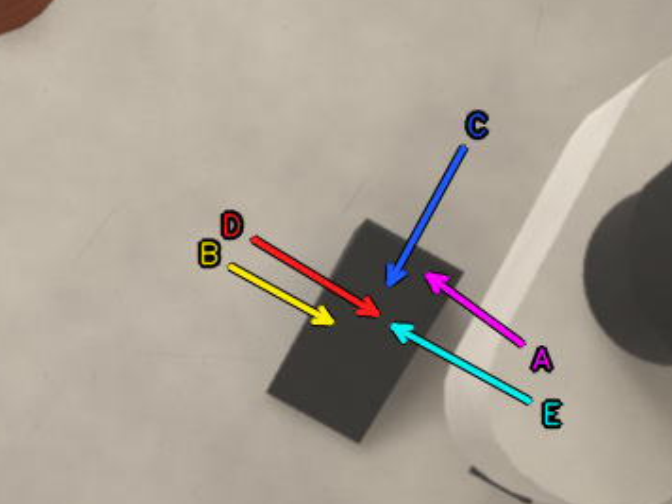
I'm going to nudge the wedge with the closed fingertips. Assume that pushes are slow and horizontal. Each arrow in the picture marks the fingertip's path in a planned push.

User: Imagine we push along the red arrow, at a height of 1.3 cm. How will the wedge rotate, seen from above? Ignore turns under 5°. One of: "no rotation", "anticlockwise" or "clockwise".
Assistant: no rotation
